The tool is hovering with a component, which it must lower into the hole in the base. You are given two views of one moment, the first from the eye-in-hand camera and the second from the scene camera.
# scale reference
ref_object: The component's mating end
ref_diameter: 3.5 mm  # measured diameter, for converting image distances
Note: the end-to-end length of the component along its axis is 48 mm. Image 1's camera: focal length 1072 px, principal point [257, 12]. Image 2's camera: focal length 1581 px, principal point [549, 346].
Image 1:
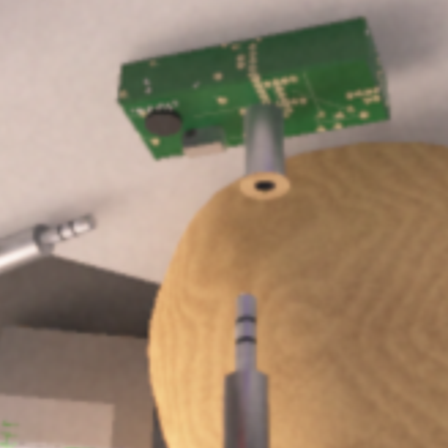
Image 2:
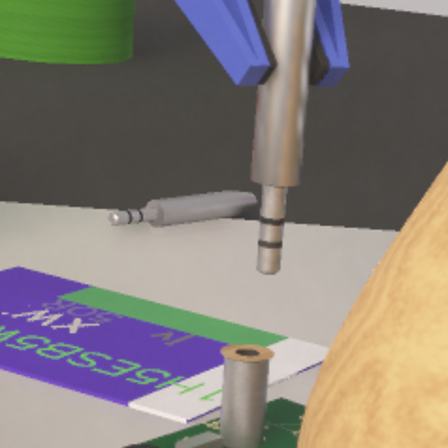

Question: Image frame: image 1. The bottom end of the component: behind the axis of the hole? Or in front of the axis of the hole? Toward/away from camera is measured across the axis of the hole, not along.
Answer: Behind

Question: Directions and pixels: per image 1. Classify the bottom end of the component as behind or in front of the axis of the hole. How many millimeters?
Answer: Behind, 8.9 mm

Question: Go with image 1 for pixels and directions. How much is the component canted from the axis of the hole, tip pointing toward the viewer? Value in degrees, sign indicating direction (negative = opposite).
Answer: 0.3

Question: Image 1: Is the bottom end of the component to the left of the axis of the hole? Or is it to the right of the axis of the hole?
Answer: Left

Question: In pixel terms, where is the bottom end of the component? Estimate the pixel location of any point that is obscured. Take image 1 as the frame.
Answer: [246, 296]

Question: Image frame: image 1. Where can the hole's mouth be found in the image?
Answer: [264, 185]

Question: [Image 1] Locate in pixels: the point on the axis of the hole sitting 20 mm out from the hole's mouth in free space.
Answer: [265, 294]

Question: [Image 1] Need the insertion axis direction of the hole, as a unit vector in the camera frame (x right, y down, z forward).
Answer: [0.00, -0.74, 0.67]

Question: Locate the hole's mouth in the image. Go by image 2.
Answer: [247, 352]

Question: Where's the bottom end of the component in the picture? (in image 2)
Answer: [267, 272]

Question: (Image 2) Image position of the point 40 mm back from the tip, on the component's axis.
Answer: [290, 1]

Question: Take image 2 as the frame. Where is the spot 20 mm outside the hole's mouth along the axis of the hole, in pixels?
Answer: [256, 229]

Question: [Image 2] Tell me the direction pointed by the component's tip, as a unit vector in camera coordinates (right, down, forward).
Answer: [-0.13, 0.95, 0.29]

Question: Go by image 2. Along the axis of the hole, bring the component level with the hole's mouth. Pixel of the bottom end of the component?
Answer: [260, 372]

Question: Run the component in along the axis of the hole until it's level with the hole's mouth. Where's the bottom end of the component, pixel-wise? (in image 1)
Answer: [246, 213]

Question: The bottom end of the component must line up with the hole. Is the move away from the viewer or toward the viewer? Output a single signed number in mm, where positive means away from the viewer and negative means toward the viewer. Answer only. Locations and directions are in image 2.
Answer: 9.2

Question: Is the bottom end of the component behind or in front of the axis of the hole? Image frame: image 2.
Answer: In front
